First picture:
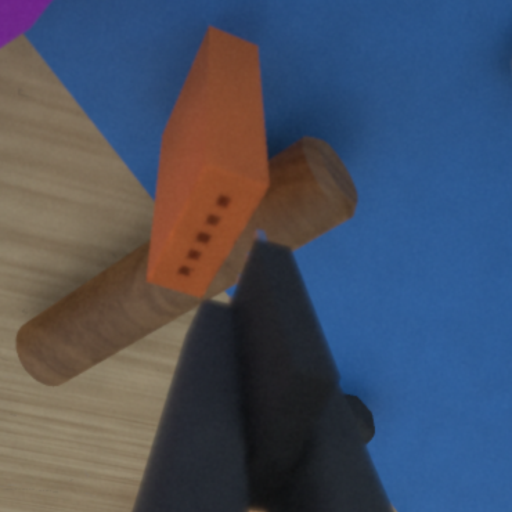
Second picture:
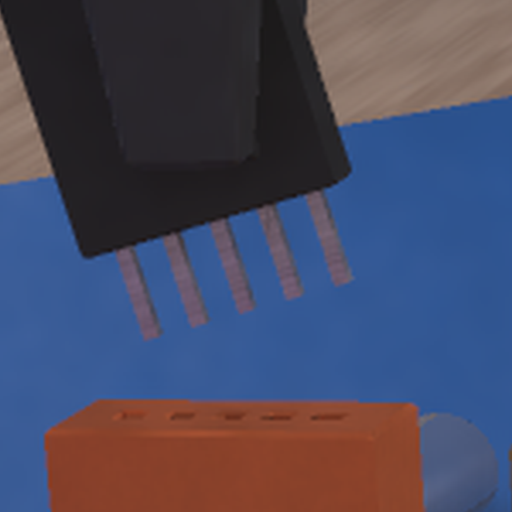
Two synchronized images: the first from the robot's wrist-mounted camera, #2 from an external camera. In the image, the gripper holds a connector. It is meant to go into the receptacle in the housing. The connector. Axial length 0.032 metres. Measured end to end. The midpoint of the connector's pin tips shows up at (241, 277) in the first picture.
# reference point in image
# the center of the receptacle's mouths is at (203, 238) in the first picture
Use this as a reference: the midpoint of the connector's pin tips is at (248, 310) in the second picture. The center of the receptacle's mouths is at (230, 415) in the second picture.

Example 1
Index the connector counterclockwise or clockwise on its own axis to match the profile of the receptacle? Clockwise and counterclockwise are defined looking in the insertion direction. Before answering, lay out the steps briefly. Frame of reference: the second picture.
Across its tip, its midline runs from (146, 339) to (351, 280)
Matched to the receptacle, that would run from (149, 337) to (348, 282)
So it's rolled about 5° counterclockwise
So: clockwise

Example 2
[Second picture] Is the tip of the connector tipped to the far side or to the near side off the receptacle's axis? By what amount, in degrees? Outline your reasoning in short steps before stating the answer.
If it were straight, the connector would be seen about 79° from end-on
It's seen about 84° from end-on
Its back end leans 84 - 79 = 5° to the far side, so its tip points to the near side
So: 5° to the near side

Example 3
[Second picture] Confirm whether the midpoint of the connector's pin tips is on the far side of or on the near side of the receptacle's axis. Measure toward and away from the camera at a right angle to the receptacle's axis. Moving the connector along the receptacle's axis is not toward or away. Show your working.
The second picture: tip at (248, 310), receptacle at (230, 415)
The first picture: tip at (241, 277), receptacle at (203, 238)
Let g be the gap along the axis, d the offset away from the second picture's camera, and s the offset to the right in the second picture
s ≈ 1.7 mm
In the second picture it looks 6.9 mm out along the axis: 0.98 g + 0.22 d = 6.9
In the first picture it looks 5.3 mm across the axis (right is positive): 1.0 d = 5.3
Solving: g = 5.9 mm, d = 5.3 mm
So: far side

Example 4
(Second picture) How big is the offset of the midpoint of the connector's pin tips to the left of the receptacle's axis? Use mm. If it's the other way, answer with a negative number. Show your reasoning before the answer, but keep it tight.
Tip at (248, 310), receptacle at (230, 415)
Gap along the axis ≈ 5.9 mm
Pushed straight in, it lands at (254, 396)
Its miss has a component of 25.4 px right
Scale that way ≈ 14.95 px/mm
Offset = 25.4 / 14.95 = 1.7 mm
So: -1.7

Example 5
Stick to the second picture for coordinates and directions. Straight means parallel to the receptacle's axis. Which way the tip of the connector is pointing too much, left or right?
It points too much to the right.

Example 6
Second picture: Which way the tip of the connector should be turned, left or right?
It should be turned to the left.
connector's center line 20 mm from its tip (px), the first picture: (262, 368)
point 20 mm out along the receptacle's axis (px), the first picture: (200, 347)
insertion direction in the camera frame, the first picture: [0.03, -0.72, 0.69]
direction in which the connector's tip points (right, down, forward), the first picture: [-0.06, -0.54, 0.84]
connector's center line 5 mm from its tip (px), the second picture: (224, 239)
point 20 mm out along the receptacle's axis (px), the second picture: (207, 115)
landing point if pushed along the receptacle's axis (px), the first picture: (240, 249)

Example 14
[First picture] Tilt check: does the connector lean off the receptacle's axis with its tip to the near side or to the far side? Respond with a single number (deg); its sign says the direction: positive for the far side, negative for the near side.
+14
